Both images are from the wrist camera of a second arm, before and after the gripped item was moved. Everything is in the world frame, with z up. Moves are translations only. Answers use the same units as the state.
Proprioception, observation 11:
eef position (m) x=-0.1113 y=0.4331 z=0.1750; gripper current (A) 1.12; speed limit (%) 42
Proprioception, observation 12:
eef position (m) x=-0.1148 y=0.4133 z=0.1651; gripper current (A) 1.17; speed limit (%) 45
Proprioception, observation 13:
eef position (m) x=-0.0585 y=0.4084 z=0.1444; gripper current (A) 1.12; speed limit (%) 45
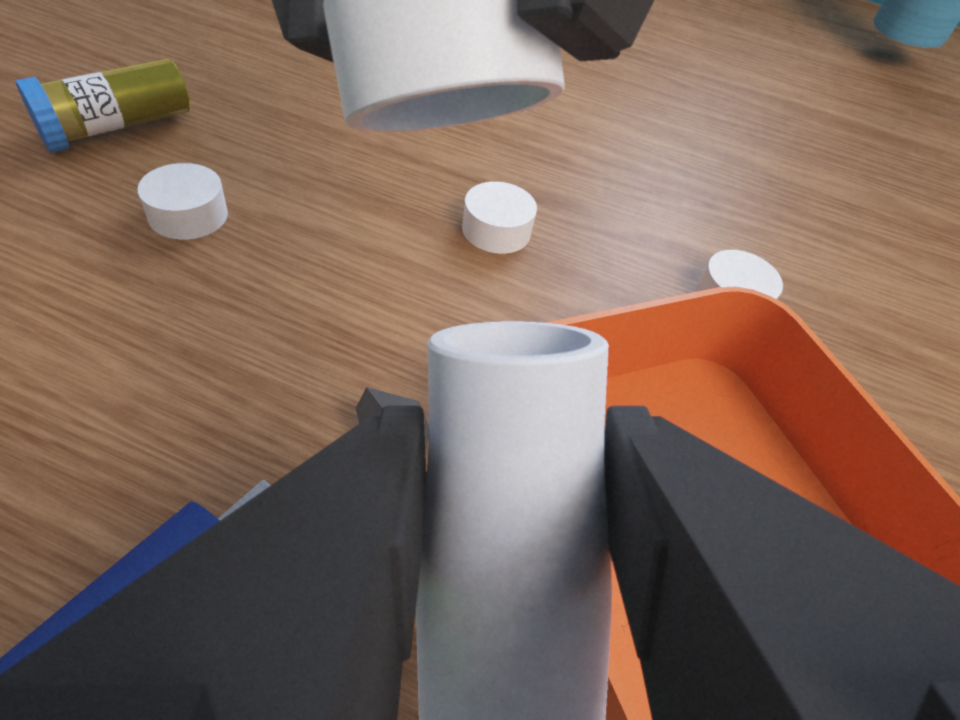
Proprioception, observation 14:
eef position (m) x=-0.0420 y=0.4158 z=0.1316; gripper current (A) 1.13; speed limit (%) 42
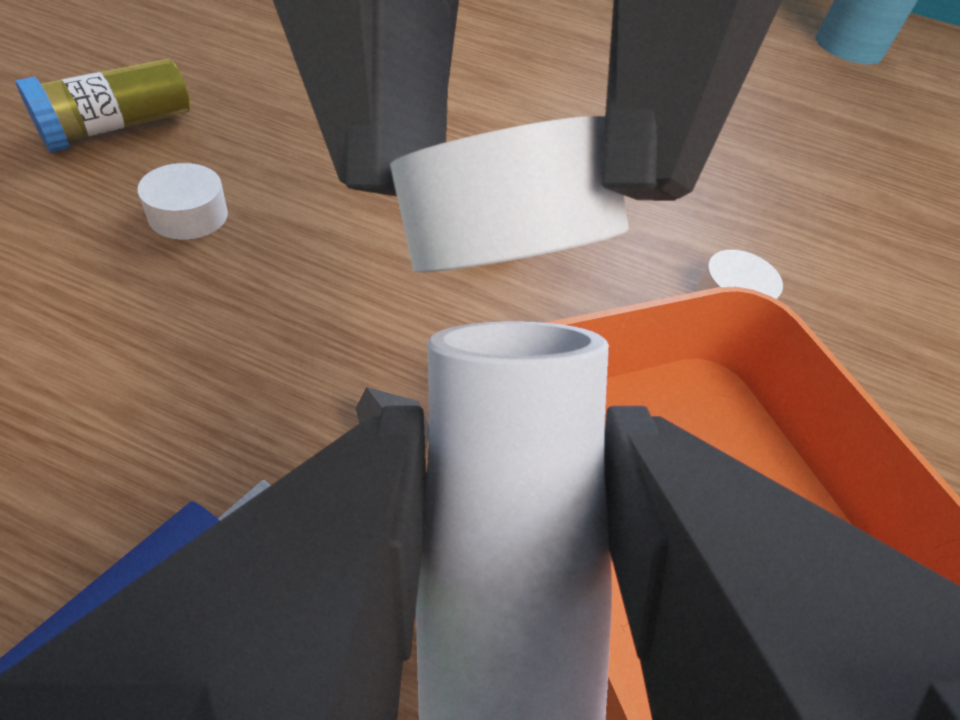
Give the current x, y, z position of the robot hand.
x=-0.0420 y=0.4158 z=0.1316

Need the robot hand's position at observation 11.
x=-0.1113 y=0.4331 z=0.1750

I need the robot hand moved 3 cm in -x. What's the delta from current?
x=-0.0300 y=0.0000 z=0.0000
